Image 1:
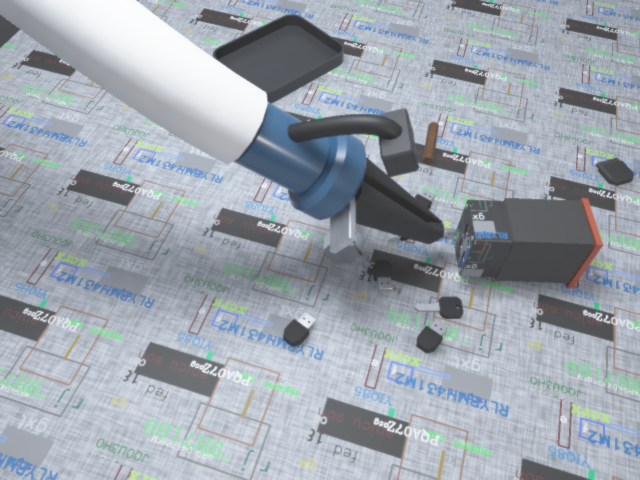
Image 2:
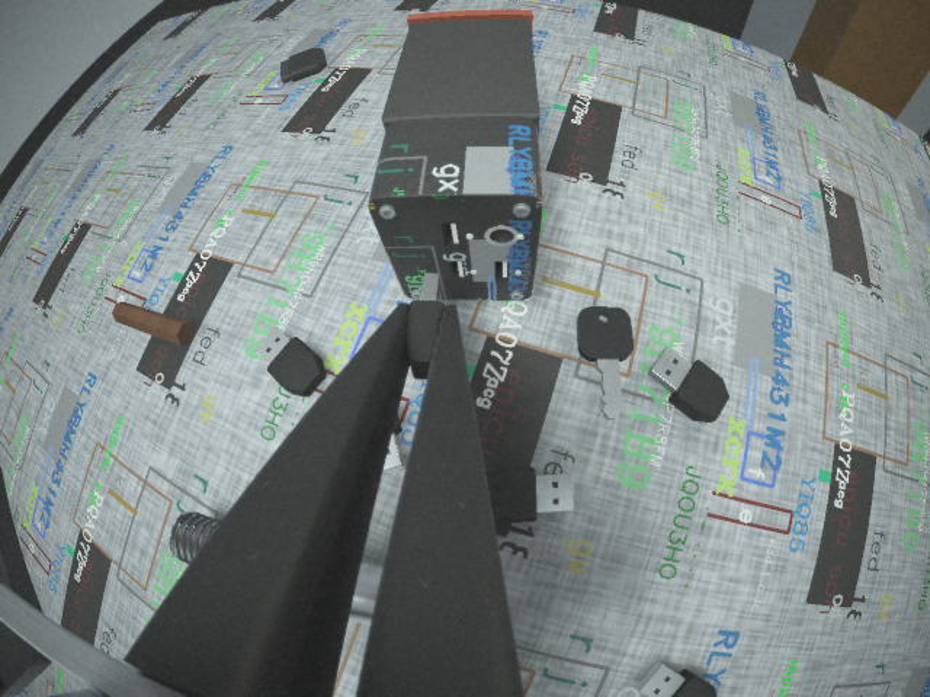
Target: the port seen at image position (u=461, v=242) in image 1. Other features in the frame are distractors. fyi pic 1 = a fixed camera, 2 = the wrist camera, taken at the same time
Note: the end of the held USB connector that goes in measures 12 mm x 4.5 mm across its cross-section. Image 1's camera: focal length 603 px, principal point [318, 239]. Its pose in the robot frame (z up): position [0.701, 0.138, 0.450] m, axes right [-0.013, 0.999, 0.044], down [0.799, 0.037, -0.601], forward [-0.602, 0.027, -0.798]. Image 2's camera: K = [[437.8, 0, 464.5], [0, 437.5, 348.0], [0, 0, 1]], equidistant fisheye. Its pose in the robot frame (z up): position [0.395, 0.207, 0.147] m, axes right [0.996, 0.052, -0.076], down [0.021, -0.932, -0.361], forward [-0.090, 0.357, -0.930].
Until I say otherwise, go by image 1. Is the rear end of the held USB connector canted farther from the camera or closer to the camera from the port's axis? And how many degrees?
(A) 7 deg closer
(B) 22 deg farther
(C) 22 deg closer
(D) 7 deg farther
A
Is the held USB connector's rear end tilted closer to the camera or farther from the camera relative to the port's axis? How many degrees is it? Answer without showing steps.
7 deg closer
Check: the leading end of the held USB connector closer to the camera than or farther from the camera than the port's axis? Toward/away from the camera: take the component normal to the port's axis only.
farther
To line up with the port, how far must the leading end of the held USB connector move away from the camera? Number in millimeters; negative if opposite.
-2
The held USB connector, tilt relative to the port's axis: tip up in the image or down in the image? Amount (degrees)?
6 deg down
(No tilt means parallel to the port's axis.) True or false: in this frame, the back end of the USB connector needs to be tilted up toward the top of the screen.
False
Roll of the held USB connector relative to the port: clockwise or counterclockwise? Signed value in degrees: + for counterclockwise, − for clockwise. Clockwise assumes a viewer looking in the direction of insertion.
-3
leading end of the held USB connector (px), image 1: [453, 234]
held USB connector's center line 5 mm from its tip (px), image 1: [448, 233]
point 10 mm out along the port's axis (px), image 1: [449, 242]
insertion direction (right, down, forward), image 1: [1.00, 0.04, 0.03]
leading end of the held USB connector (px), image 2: [433, 285]
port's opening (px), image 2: [457, 271]
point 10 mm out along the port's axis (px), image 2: [455, 299]
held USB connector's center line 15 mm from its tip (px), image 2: [428, 325]
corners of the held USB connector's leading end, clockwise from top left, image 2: [424, 272], [439, 272], [441, 296], [428, 296]
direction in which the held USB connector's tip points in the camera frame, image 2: [0.06, -0.86, 0.50]
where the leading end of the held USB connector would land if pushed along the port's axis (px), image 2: [435, 267]
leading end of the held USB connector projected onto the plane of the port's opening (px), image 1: [460, 234]
